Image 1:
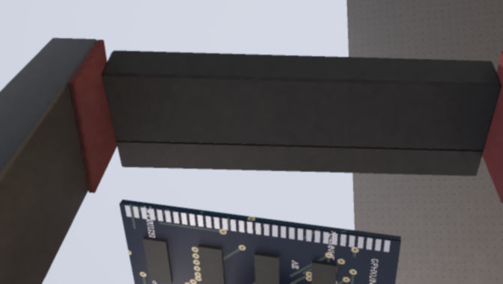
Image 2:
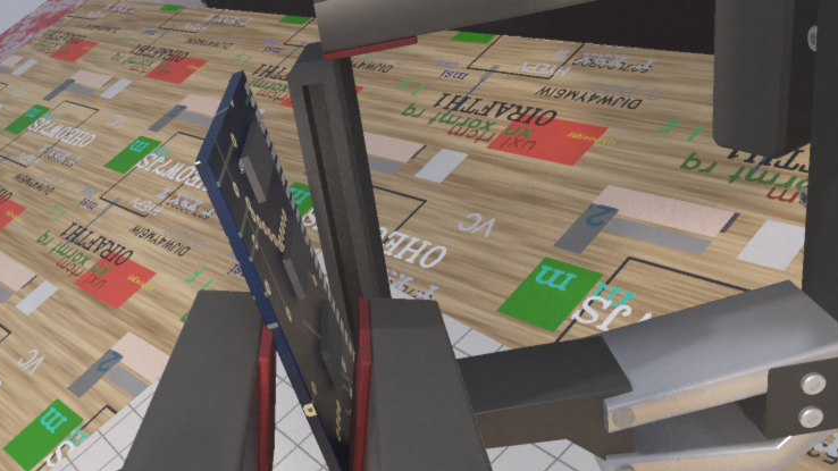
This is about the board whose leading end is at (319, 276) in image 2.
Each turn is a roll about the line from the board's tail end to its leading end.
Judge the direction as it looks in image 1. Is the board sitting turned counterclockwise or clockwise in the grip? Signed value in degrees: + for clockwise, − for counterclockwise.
+22
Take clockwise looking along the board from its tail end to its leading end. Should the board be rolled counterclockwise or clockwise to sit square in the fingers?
Clockwise
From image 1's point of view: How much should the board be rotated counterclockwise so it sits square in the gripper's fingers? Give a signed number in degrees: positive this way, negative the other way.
+22
